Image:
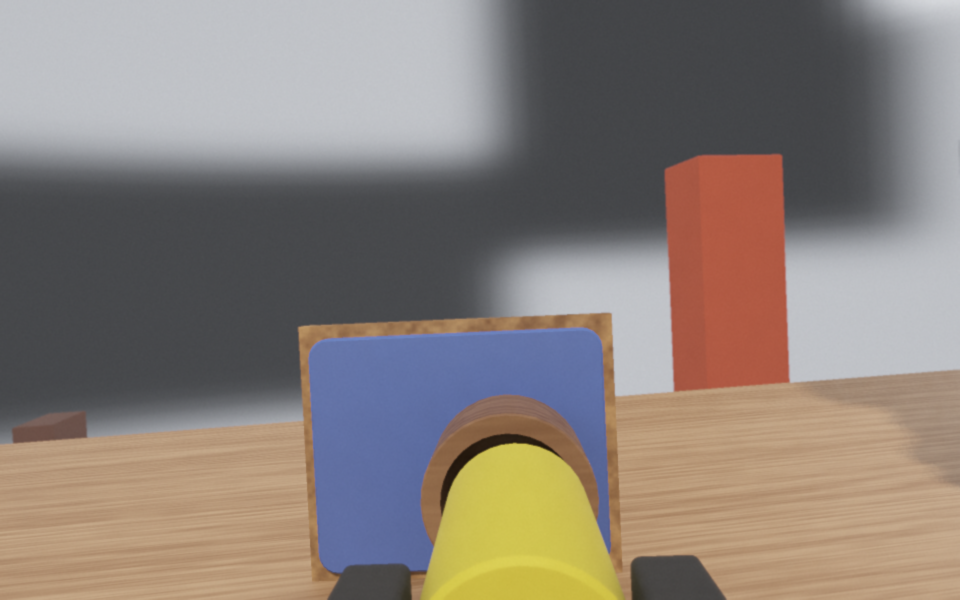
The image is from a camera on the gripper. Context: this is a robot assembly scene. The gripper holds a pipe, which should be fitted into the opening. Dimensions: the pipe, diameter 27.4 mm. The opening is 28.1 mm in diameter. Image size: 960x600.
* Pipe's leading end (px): (517, 514)
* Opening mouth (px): (509, 502)
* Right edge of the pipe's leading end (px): (589, 513)
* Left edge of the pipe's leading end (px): (445, 515)
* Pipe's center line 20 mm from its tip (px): (519, 557)
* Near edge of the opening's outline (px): (507, 433)
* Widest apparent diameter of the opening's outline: 139 px
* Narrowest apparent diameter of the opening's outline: 136 px
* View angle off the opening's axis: 18°
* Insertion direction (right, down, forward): [0.04, -0.03, 1.00]
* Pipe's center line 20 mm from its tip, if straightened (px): (519, 557)
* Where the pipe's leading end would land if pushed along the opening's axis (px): (516, 502)
